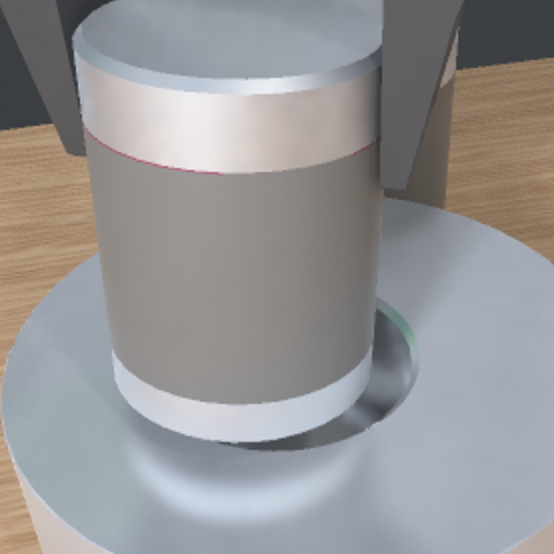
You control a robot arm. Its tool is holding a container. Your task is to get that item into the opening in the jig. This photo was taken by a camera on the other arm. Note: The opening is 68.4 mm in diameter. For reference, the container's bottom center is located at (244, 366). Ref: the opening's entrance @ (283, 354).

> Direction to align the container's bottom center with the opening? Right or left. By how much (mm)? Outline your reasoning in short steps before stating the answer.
Bottom at (244, 366), opening at (283, 354)
Gap along the axis ≈ 4.1 mm
Pushed straight in, it lands at (245, 378)
Its miss has a component of 39.5 px left
Scale that way ≈ 3.84 px/mm
Offset = 39.5 / 3.84 = 10.3 mm
=> Right, 10.3 mm

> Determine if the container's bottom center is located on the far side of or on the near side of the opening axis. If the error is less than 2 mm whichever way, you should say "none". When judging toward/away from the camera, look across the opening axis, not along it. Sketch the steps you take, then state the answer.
Bottom at (244, 366), opening at (283, 354)
Gap along the axis ≈ 4.1 mm
Pushed straight in, it lands at (245, 378)
Its miss has a component of 21.2 px to the near side
Scale that way ≈ 2.47 px/mm
Offset = 21.2 / 2.47 = 8.6 mm
=> Near side

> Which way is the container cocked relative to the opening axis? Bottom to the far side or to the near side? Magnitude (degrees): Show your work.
If it were straight, the container would be seen about 50° from end-on
It's seen about 54° from end-on
Its back end leans 54 - 50 = 4° to the far side, so its bottom points to the near side
=> Near side, 4°

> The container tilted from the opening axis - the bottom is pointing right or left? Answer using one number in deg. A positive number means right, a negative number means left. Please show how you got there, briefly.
Bottom at (244, 366)
50 mm back along its center line: (239, 184)
If it were straight, that would be at (228, 193)
The difference has a component of 11.8 px right
At about 4.52 px/mm, that's 11.8 / 4.52 = 2.6 mm
Its back end leans asin(2.6 / 50) = 3° that way, so its bottom points left
=> -3

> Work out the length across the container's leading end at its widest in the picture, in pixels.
239 px

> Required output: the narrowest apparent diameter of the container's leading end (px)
139 px

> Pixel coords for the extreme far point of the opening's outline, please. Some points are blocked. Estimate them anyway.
(275, 279)

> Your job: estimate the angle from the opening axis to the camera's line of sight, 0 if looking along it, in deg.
50°

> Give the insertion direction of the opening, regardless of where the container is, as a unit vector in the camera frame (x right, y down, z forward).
[0.00, 0.73, 0.68]

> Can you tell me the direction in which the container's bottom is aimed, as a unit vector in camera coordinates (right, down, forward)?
[-0.04, 0.79, 0.62]

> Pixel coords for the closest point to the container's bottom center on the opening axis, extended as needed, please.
(282, 342)
